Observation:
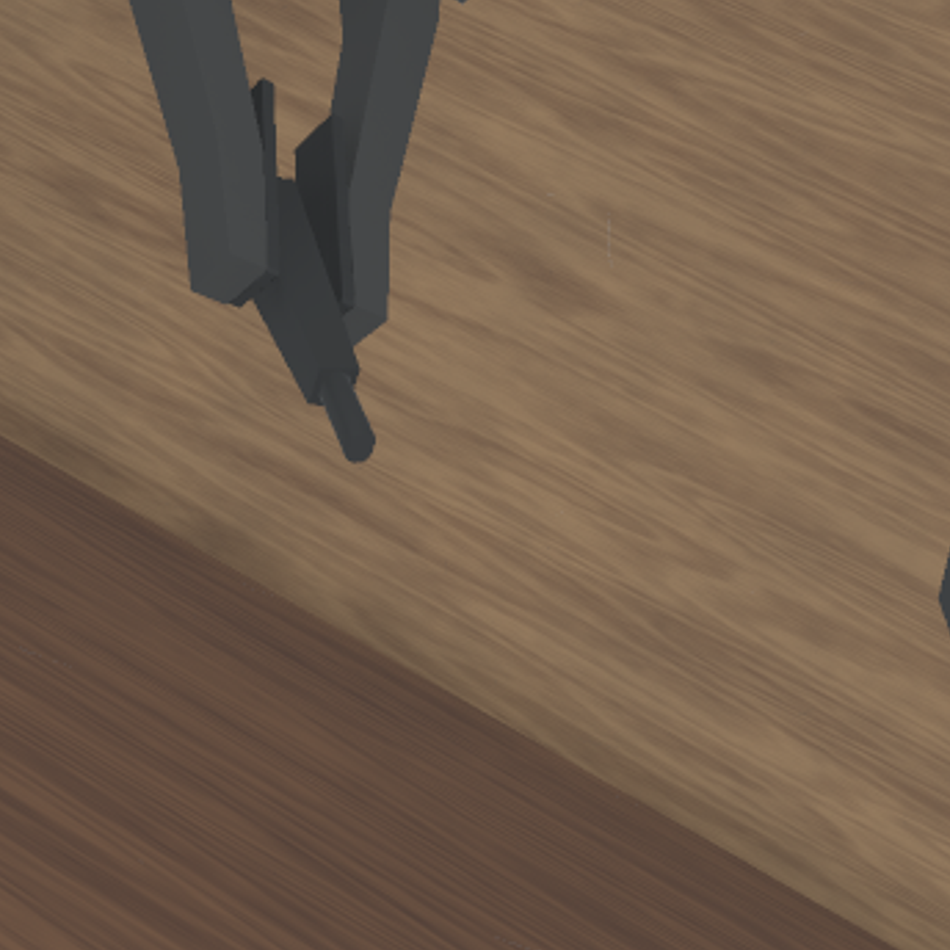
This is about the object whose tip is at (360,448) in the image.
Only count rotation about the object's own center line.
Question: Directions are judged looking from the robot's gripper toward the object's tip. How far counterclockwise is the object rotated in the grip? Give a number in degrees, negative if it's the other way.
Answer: -19

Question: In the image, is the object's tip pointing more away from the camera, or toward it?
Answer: Toward
